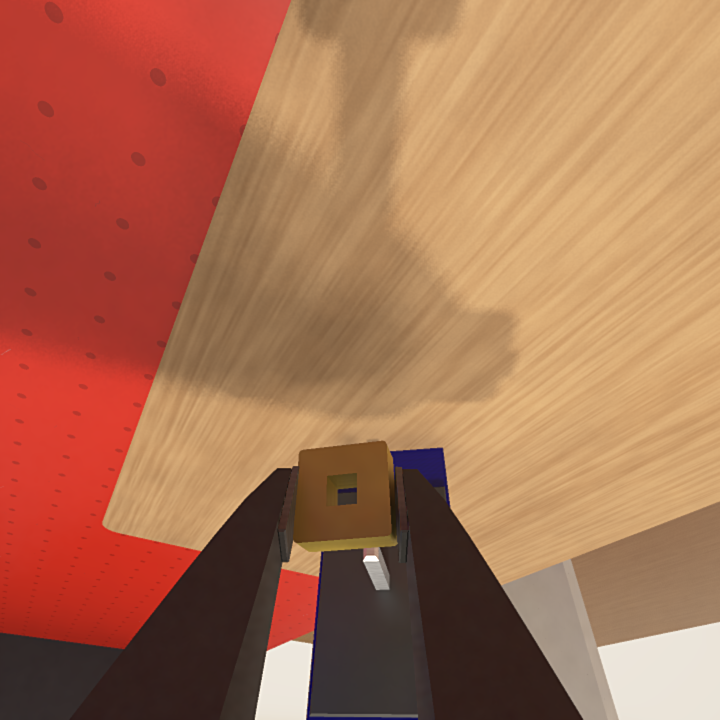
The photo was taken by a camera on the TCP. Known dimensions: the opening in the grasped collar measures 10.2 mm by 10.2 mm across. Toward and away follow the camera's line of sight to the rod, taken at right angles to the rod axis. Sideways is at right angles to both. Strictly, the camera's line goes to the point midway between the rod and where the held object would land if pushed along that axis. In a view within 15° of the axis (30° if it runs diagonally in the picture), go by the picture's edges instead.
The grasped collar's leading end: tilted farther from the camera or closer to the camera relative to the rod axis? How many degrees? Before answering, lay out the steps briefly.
Leading end at (351, 502)
10 mm back along its center line: (344, 492)
If it were straight, that would be at (345, 488)
The difference has a component of 3.5 px closer to the camera
At about 2.68 px/mm, that's 3.5 / 2.68 = 1.3 mm
Its back end leans asin(1.3 / 10) = 7° that way, so its leading end points farther from the camera
Answer: farther, 7°

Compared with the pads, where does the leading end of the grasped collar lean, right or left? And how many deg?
right, 12°

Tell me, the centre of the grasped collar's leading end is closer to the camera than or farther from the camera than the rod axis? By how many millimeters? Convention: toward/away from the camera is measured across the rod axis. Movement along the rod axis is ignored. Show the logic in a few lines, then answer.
Leading end at (351, 502), rod at (370, 551)
Gap along the axis ≈ 45.6 mm
Pushed straight on, it lands at (371, 552)
Its miss has a component of 1.2 px closer to the camera
Scale that way ≈ 2.34 px/mm
Offset = 1.2 / 2.34 = 0.5 mm
Answer: closer, 0.5 mm

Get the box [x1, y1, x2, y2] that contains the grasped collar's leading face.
[306, 455, 398, 552]

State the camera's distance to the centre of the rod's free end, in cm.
19.9 cm

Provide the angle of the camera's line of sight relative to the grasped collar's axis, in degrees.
22°

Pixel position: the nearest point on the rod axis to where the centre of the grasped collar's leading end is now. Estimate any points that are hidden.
(350, 501)

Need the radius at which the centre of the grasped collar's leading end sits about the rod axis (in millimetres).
0.6 mm
